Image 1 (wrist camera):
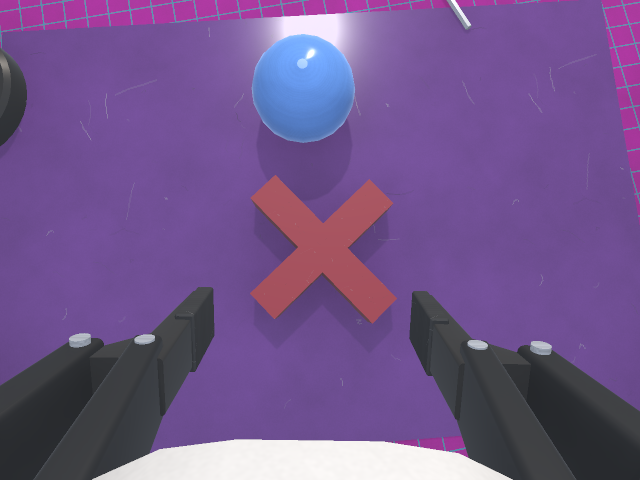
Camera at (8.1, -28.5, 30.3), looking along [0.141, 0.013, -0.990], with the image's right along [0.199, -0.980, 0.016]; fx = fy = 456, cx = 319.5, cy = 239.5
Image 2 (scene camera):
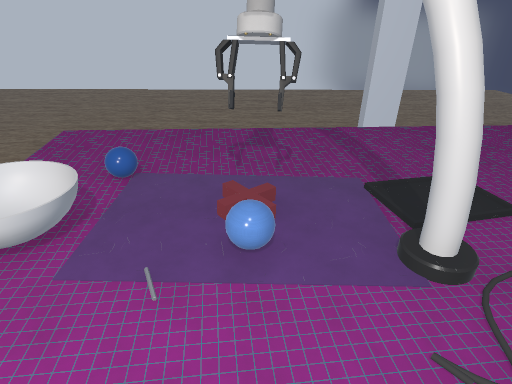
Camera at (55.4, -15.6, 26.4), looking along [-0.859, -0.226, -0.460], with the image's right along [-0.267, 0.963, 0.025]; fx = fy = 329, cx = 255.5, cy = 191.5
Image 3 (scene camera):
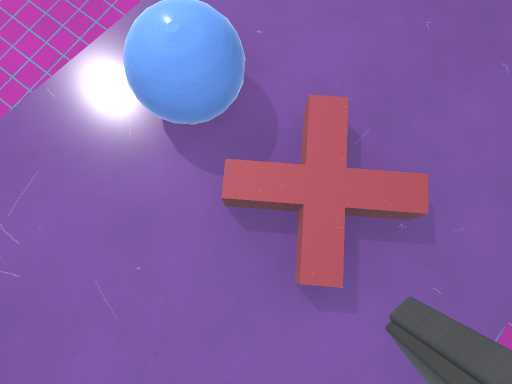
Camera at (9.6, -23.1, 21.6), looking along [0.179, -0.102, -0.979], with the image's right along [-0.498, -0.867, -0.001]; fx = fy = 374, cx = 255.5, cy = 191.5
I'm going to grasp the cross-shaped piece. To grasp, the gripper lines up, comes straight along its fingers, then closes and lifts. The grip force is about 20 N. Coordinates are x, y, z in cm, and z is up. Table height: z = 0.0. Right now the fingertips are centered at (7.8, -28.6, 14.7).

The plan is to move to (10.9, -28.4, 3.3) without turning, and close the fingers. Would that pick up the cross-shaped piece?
No.

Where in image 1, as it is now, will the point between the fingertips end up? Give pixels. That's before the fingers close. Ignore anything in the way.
(319, 256)
